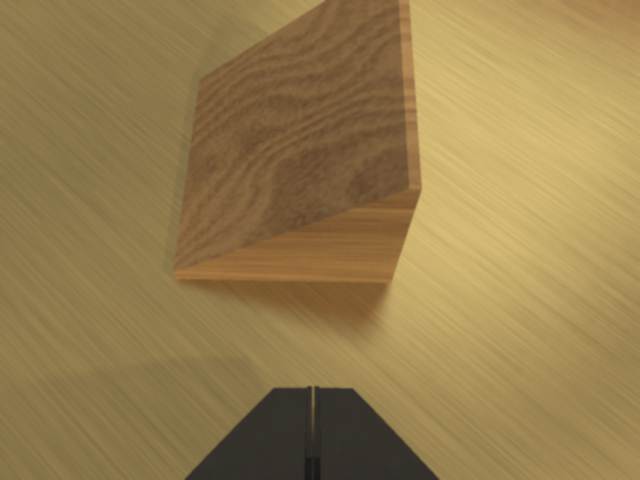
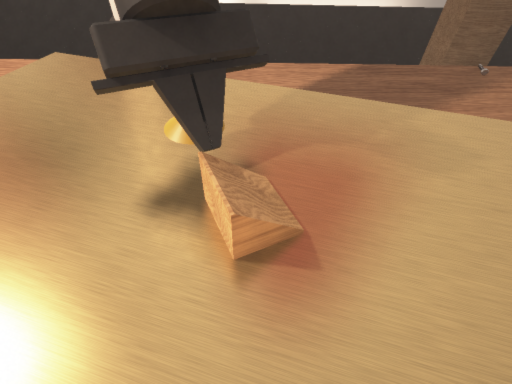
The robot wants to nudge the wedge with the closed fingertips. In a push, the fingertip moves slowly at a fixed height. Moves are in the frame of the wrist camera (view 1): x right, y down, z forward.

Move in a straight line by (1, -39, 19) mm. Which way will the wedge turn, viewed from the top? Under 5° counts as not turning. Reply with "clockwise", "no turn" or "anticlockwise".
no turn

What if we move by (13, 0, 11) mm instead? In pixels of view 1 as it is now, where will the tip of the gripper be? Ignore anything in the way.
(382, 404)

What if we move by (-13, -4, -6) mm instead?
(230, 408)
